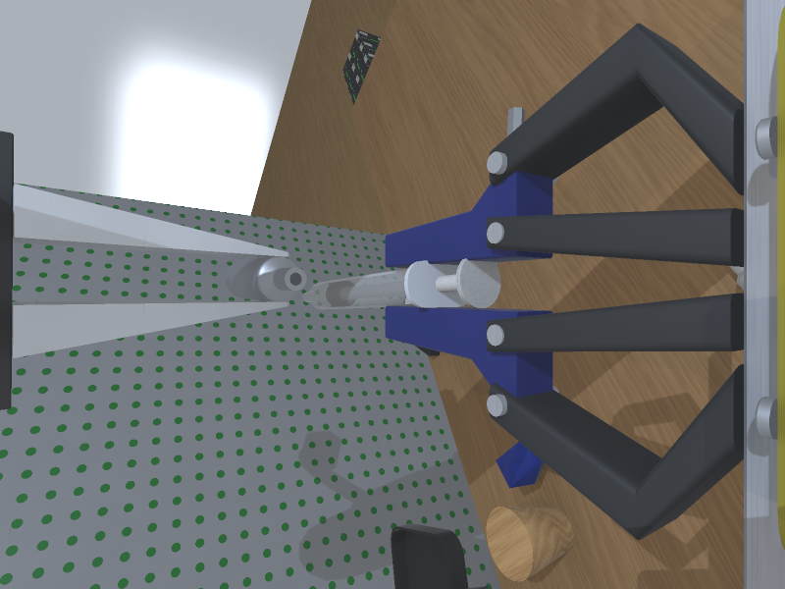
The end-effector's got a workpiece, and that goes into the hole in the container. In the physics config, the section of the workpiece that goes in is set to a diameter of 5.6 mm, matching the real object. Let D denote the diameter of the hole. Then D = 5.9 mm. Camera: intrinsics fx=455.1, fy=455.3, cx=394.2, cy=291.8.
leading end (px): (307, 297)
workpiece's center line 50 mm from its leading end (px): (363, 291)
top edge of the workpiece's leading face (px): (307, 292)
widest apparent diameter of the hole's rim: 13 px
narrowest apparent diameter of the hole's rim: 12 px
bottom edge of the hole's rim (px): (295, 285)
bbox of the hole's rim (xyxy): [289, 272, 301, 285]
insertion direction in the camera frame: [-0.60, -0.02, 0.80]
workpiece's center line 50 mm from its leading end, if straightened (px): (371, 301)
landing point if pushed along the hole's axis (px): (297, 296)
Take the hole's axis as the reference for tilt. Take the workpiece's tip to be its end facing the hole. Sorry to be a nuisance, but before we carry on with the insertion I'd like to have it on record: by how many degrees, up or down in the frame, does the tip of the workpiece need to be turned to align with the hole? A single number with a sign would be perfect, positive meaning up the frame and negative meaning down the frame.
+4°
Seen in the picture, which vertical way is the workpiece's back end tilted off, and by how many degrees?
Up, 4°
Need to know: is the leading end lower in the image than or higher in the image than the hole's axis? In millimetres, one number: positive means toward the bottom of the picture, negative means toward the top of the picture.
8.0
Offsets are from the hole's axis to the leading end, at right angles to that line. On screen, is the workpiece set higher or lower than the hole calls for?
lower
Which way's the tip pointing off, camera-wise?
Away from the camera.
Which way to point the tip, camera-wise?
Toward the camera.
